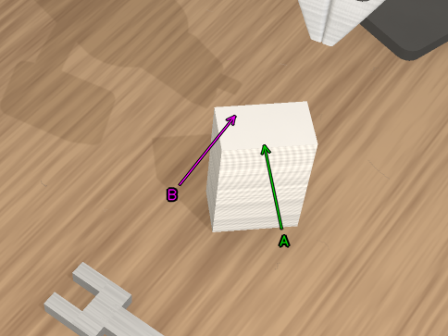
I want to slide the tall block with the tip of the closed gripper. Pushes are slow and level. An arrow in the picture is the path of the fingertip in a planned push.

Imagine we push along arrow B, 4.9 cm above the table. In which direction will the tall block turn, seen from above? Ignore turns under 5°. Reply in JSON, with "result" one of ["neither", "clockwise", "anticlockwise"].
{"result": "clockwise"}
